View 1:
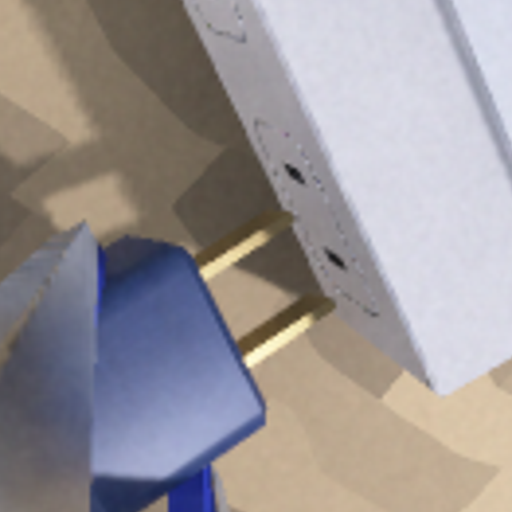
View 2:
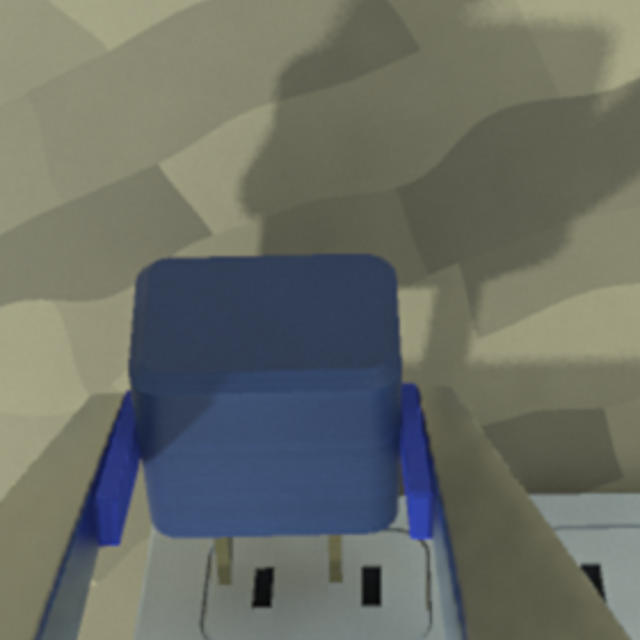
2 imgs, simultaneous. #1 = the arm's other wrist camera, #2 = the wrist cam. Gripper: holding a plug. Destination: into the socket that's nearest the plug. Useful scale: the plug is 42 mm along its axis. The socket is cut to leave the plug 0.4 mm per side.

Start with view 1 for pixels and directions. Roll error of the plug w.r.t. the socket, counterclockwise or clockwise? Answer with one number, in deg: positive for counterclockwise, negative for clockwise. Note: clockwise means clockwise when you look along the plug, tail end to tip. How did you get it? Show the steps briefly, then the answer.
Across its tip, its midline runs from (280, 209) to (326, 304)
Matched to the socket, that would run from (281, 209) to (325, 304)
So it's rolled about 2° counterclockwise
Answer: 2
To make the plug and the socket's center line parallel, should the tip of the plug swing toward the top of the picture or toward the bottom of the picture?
down
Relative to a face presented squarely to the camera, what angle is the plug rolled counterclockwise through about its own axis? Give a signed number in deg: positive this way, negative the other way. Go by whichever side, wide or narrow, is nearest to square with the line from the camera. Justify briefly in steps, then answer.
Across its tip, its midline runs from (280, 209) to (326, 304)
Square to the camera, that would run from (273, 210) to (334, 303)
So it's rolled about 20° clockwise
Answer: -20
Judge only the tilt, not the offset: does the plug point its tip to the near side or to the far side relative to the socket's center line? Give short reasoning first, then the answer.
If it were straight, the plug would be seen about 80° from end-on
It's seen about 67° from end-on
Its tail end leans 80 - 67 = 13° to the near side, so its tip points to the far side
Answer: far side
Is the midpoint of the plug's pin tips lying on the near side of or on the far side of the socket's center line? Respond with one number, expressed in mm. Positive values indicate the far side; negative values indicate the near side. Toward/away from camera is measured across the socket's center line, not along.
1.6
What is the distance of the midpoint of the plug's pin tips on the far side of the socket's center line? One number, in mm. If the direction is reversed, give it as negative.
1.6
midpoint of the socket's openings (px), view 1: (314, 216)
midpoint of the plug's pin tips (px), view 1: (303, 257)
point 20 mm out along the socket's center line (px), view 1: (178, 293)
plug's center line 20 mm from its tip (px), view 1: (179, 339)
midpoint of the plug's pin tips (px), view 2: (280, 563)
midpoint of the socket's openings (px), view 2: (317, 587)
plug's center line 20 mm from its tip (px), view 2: (273, 454)
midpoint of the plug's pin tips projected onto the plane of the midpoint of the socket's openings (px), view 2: (282, 586)
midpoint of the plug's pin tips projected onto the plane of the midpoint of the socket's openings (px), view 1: (327, 243)
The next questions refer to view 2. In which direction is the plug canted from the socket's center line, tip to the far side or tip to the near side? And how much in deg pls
far side, 13°
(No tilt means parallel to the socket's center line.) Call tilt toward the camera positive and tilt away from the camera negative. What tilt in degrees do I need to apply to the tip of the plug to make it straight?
+13°
